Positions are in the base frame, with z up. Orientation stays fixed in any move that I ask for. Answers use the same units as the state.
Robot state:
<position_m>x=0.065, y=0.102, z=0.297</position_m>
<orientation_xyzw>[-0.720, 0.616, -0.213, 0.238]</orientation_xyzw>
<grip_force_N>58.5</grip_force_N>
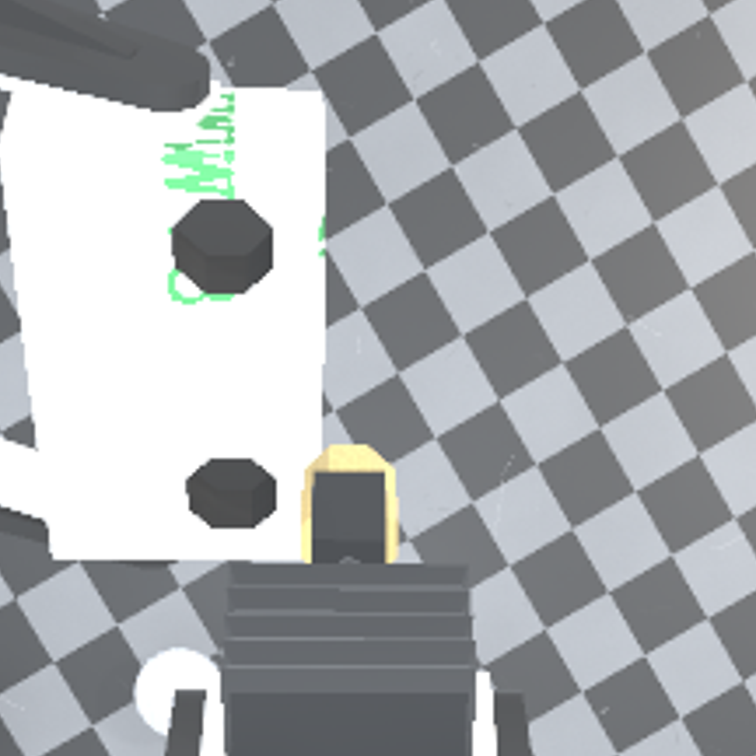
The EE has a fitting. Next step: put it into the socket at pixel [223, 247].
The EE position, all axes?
x=0.065, y=0.102, z=0.297
